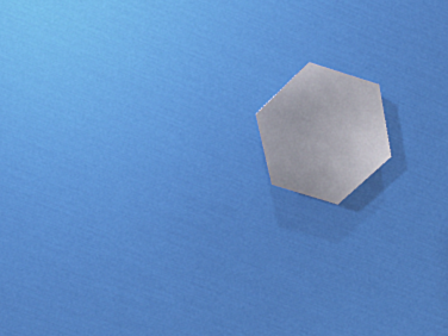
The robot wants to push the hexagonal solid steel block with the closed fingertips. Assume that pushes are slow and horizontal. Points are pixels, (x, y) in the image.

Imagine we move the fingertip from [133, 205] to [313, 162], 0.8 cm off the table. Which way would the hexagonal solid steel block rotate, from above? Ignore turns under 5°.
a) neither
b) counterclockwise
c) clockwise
b

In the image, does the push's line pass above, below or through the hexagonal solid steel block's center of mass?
Below it

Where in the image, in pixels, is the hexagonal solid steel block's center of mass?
[320, 133]
